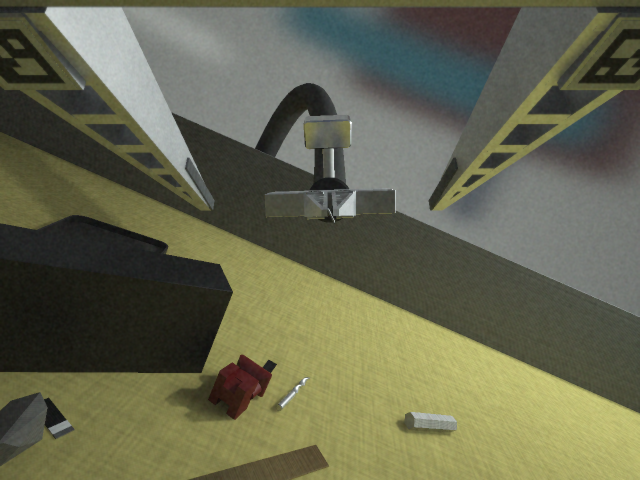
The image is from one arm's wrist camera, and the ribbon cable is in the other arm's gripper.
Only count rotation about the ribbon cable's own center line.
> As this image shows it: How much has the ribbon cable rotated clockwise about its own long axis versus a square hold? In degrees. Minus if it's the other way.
-23.5
